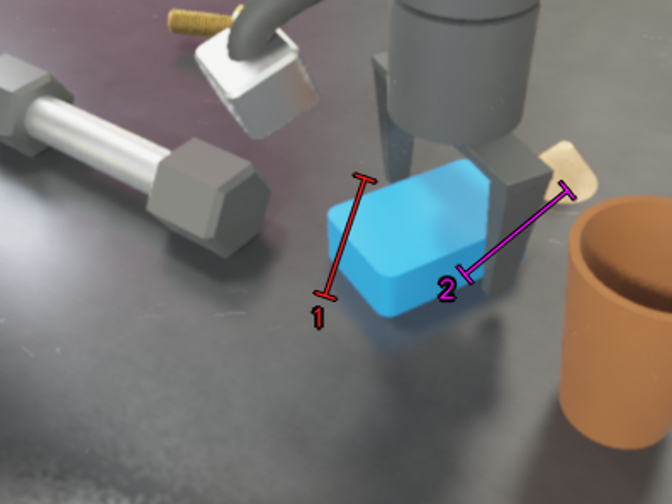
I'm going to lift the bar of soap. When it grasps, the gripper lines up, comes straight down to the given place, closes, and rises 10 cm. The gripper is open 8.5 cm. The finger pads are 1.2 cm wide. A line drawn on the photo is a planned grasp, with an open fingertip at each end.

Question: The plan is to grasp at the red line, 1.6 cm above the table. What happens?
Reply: It slips out as the fingers close.
